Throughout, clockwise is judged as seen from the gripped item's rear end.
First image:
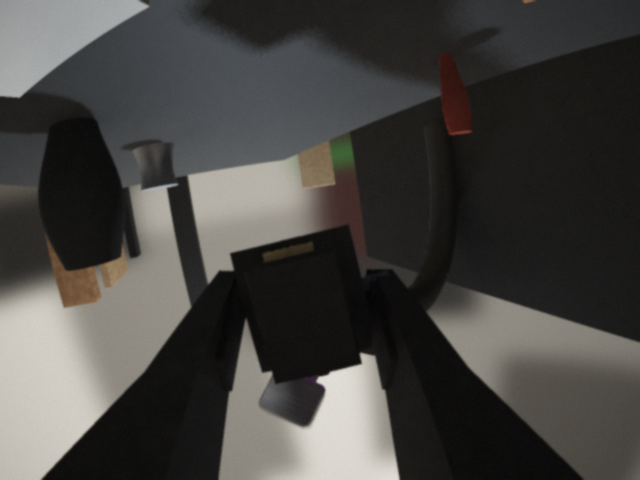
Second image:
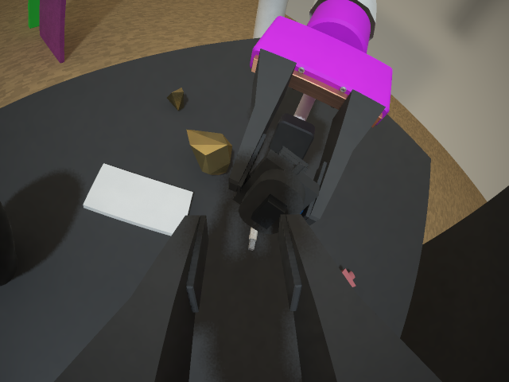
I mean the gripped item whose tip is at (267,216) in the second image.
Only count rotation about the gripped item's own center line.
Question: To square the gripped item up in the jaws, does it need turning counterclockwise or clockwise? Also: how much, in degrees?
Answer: 13° clockwise
